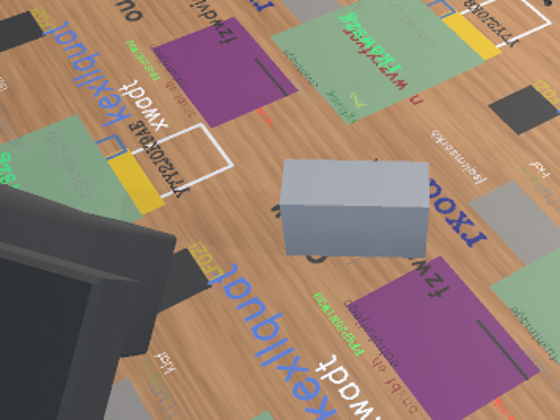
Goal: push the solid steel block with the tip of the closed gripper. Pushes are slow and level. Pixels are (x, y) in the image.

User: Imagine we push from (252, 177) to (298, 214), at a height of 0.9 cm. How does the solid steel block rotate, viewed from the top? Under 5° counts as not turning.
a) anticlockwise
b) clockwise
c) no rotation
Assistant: a
